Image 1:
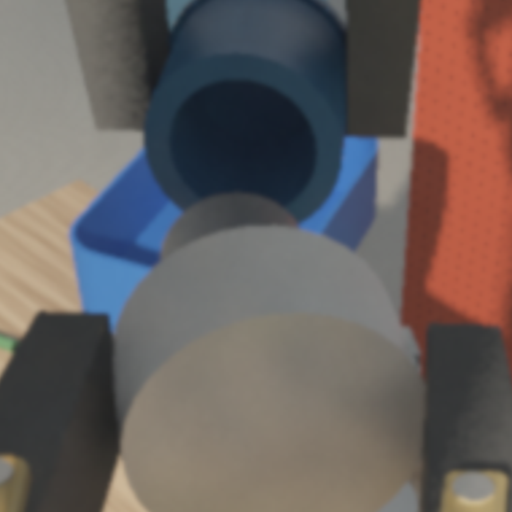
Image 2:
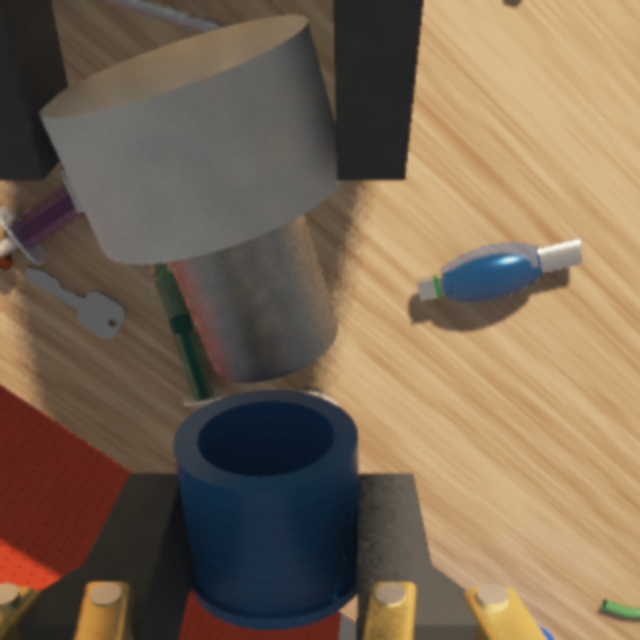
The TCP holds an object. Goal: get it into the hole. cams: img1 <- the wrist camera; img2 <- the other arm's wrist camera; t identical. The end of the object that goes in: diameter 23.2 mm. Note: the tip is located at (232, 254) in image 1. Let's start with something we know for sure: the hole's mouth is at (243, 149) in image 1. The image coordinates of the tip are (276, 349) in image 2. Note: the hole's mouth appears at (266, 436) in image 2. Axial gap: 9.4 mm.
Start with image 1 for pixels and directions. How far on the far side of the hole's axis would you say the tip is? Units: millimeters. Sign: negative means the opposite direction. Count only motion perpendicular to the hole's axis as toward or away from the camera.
13.5
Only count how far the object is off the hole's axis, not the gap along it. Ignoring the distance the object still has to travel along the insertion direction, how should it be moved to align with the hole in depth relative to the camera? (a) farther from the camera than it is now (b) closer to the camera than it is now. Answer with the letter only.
b
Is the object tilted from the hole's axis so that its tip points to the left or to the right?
Left
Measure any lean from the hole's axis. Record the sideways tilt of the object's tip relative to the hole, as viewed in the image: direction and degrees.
Left, 14°
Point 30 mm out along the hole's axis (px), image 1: (217, 249)
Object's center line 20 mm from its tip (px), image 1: (250, 326)
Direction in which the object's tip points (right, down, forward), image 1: [-0.24, -0.63, 0.74]
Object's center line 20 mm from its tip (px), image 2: (237, 240)
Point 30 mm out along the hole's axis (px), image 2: (251, 267)
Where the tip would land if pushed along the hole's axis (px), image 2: (280, 395)
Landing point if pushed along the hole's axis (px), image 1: (239, 224)
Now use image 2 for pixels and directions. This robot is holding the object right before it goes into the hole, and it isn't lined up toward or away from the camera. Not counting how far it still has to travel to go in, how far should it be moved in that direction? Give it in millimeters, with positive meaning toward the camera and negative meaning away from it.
+13.3 mm
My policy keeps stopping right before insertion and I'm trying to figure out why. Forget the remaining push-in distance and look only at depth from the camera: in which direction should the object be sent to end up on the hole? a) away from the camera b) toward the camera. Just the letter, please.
b
